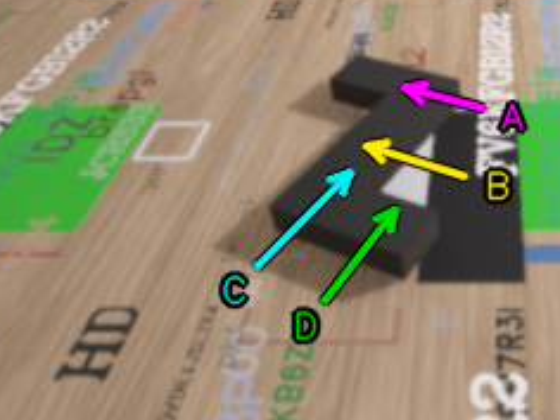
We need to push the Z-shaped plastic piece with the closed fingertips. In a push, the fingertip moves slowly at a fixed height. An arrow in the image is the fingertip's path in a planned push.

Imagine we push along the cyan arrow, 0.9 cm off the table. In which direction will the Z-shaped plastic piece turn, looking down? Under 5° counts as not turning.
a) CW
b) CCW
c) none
c
